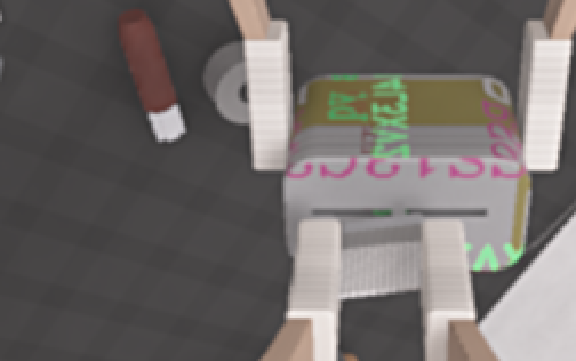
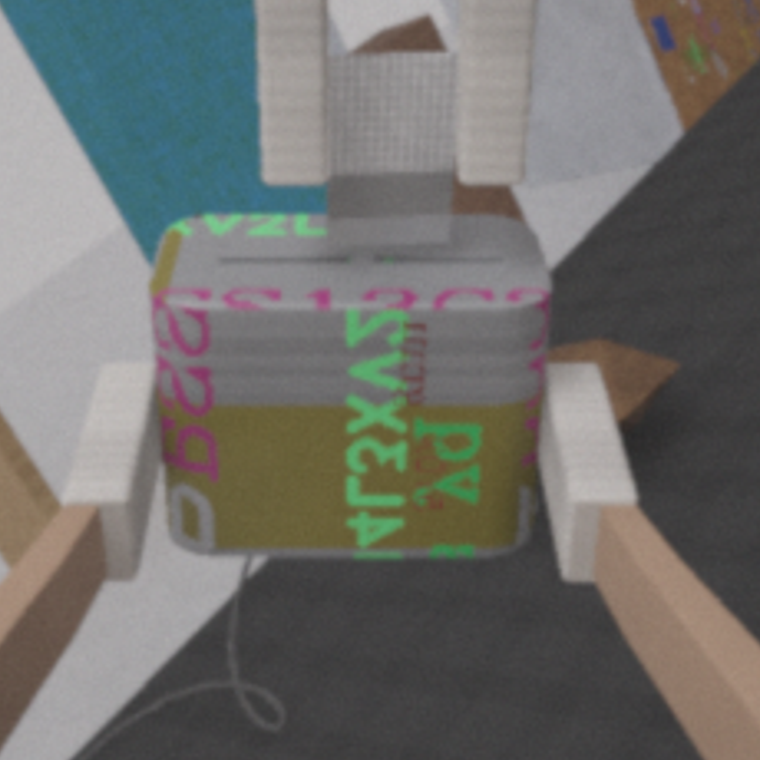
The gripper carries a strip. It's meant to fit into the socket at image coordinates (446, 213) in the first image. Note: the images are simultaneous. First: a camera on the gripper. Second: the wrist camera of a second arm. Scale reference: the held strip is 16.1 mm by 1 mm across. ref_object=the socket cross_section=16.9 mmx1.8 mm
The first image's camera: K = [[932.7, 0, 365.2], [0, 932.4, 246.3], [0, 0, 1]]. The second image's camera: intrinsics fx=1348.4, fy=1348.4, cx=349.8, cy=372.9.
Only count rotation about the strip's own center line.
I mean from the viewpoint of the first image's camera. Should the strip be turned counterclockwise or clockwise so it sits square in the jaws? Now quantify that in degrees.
9.3° clockwise
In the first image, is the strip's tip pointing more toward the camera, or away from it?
Away
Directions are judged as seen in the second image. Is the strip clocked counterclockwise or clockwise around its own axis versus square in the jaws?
Counterclockwise
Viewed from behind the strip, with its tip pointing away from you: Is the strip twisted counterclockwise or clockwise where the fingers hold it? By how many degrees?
9.3° counterclockwise
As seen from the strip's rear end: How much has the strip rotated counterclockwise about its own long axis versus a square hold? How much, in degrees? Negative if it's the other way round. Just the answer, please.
9.3
